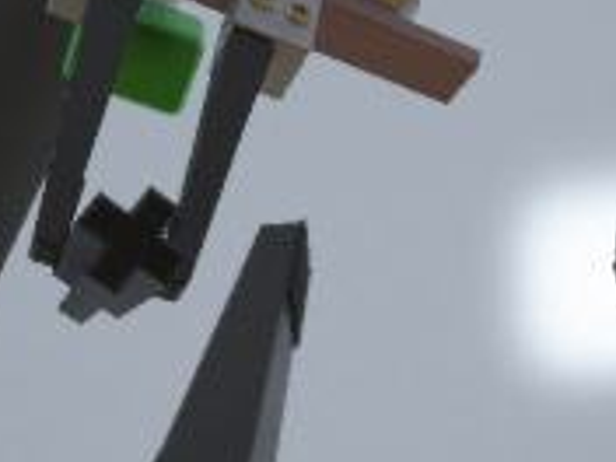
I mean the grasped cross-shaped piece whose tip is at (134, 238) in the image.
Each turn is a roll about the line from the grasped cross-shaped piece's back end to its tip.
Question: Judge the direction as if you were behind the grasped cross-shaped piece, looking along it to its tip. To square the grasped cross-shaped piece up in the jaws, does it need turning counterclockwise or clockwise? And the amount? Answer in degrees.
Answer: clockwise, 19°

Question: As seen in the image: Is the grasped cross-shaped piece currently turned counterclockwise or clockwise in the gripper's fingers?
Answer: clockwise

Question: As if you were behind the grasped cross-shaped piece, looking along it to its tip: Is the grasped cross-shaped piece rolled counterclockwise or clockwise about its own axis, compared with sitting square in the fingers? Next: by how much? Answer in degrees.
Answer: counterclockwise, 19°
